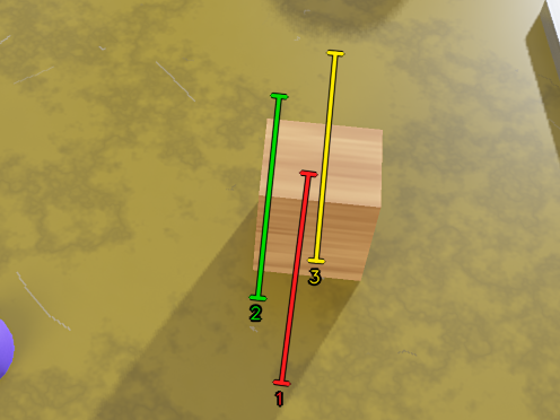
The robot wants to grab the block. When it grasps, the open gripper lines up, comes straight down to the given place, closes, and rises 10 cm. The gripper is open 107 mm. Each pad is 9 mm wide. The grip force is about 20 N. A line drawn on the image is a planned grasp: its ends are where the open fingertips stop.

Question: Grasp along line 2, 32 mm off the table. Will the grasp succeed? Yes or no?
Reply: Yes
